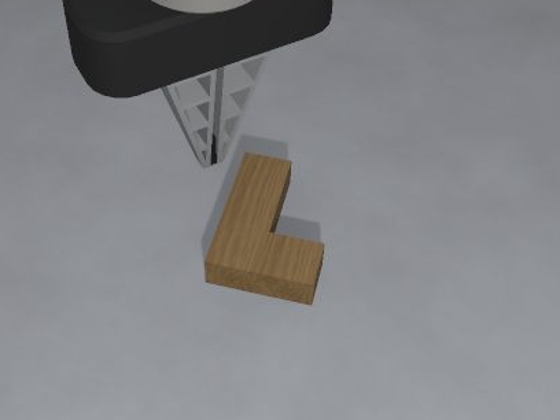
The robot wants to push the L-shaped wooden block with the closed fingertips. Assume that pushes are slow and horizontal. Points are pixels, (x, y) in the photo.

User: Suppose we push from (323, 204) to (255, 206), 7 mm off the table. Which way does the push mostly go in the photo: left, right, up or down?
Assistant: left

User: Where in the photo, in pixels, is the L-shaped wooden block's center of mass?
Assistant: (260, 232)

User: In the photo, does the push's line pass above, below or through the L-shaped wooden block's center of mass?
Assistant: Above it

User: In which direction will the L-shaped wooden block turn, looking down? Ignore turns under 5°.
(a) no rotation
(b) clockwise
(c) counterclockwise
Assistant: c
